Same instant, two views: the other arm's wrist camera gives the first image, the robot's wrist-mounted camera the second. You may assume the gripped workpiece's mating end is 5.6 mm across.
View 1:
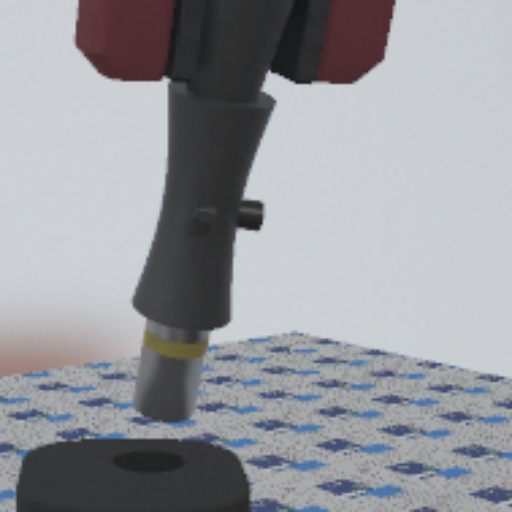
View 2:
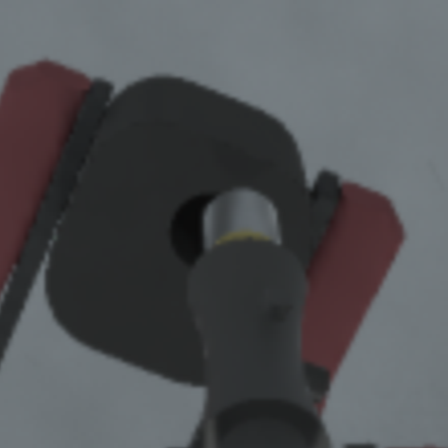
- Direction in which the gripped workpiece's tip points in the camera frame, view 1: [-0.14, 0.90, 0.40]
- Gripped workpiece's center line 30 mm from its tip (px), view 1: (225, 73)
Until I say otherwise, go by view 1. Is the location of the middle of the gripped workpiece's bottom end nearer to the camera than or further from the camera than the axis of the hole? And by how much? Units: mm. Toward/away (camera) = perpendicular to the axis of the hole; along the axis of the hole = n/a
Further, 2.9 mm
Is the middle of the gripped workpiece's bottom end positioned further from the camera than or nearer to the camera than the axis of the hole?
Further
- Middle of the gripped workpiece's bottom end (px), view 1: (163, 407)
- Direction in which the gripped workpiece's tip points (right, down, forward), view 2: [-0.05, -0.42, 0.90]
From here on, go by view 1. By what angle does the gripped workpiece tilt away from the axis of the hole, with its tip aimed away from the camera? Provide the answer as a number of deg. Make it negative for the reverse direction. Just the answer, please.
14.1
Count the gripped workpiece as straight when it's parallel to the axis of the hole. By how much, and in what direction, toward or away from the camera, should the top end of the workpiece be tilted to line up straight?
14.1° away from the camera
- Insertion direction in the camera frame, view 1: [0.00, 0.99, 0.16]
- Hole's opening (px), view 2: (210, 232)
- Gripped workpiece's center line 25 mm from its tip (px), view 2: (259, 421)
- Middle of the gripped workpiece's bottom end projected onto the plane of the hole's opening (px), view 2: (239, 206)
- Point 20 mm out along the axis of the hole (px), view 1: (150, 231)
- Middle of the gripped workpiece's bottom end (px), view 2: (240, 219)
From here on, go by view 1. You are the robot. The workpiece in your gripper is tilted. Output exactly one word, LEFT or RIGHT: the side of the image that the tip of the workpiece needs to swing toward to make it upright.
RIGHT
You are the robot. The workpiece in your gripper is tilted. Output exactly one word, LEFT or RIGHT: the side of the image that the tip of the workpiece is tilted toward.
LEFT
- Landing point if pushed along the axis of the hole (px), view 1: (162, 451)
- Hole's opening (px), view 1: (149, 461)
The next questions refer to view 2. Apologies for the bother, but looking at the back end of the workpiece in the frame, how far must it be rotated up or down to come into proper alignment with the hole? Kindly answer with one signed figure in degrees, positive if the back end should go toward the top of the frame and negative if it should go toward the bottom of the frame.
+16.4°
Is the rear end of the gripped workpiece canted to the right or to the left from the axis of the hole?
Right
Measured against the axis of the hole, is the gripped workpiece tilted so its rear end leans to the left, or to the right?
Right
